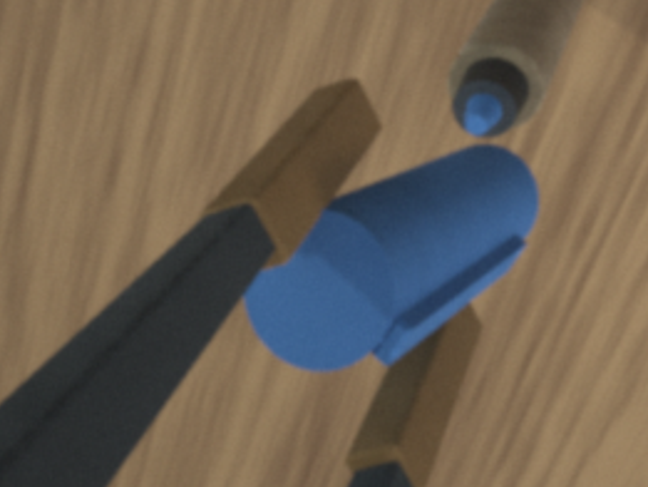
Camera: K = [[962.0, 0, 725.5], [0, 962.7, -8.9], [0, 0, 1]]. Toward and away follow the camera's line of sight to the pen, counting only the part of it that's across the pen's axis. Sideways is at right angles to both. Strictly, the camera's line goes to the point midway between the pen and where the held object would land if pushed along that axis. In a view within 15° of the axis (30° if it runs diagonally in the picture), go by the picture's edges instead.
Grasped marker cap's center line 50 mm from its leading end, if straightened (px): (394, 411)
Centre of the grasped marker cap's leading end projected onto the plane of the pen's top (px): (523, 112)
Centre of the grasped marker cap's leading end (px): (486, 198)
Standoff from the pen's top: 33.4 mm
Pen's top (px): (476, 125)
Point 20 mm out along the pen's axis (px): (450, 174)
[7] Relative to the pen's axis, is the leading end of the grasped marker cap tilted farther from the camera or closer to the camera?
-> Farther
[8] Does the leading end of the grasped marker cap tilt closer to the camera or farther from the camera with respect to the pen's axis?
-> Farther
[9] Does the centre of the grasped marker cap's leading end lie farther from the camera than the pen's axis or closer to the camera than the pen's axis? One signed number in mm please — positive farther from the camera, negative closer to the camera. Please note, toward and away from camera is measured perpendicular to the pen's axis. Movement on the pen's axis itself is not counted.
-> -7.4
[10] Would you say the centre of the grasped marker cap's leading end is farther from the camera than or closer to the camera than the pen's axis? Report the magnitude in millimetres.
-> Closer, 7.4 mm
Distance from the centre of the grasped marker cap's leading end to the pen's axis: 10.7 mm
